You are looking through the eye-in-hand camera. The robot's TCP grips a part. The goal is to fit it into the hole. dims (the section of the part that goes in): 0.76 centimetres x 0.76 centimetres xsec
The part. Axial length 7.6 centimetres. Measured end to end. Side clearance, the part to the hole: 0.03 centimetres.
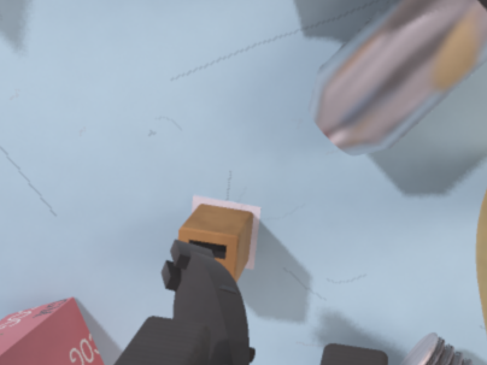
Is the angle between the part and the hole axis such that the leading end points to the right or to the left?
Left
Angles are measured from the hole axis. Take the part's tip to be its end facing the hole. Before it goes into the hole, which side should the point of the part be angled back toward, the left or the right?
It should be angled back toward the right.
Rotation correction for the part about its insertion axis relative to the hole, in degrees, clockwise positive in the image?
-17
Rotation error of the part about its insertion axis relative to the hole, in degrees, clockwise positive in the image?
+17
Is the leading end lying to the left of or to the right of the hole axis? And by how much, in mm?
Left, 0.6 mm
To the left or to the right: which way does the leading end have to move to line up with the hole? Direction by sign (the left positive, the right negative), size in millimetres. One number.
-0.6
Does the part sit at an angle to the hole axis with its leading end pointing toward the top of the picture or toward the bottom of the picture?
Up
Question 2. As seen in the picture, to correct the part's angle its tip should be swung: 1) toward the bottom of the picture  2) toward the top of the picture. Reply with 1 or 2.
1
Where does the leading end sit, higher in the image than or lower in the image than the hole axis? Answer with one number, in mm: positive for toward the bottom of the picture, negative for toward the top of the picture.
-4.8
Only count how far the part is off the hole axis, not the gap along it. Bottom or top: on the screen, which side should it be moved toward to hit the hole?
bottom
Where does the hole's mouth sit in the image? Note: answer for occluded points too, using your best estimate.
(206, 259)
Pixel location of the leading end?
(185, 260)
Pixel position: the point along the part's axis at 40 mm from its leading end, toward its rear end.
(219, 356)
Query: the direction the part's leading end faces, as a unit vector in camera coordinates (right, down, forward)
[-0.37, -0.37, 0.85]
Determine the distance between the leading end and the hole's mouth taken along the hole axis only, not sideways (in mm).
13.4 mm
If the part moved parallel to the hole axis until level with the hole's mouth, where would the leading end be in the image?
(201, 238)
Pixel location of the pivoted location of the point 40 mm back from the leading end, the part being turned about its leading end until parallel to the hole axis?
(122, 348)
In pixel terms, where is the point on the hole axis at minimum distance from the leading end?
(191, 282)
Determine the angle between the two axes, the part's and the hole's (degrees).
21°
